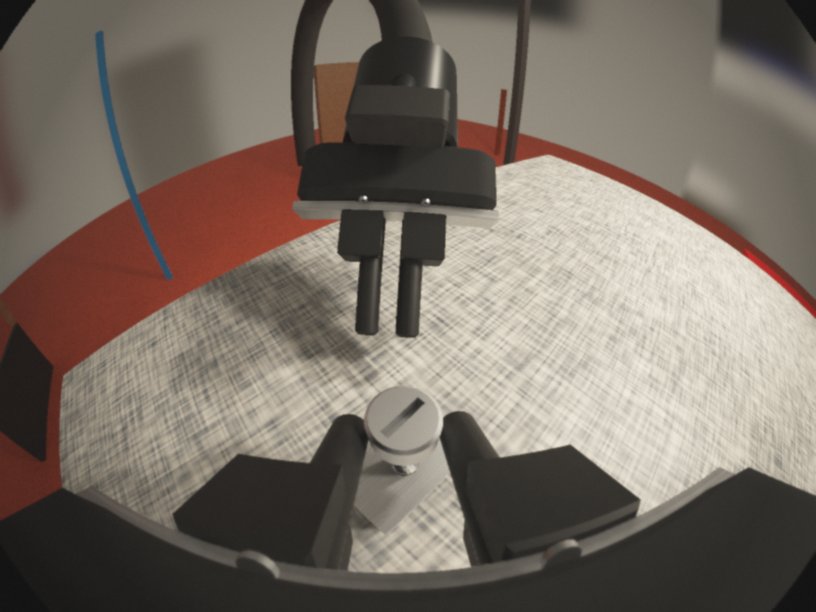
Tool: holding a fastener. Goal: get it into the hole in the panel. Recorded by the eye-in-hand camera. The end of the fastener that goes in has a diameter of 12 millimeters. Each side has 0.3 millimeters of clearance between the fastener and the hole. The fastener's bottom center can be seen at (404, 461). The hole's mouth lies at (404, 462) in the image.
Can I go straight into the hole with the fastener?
Yes. It's lined up and straight, so push it straight in.

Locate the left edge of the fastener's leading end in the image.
(391, 462)

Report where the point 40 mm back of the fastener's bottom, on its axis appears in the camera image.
(403, 426)

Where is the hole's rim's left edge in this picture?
(389, 462)

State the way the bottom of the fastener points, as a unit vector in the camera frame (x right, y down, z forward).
[-0.01, 0.74, 0.67]

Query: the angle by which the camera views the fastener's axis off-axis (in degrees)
16 deg

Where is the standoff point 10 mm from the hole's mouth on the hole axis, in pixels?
(404, 456)

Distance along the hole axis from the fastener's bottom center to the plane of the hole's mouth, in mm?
1.1 mm

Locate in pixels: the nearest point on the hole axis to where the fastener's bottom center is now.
(404, 461)

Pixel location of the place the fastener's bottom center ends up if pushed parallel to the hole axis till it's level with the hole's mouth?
(404, 462)

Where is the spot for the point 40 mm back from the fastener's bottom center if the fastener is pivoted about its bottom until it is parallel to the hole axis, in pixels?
(403, 426)
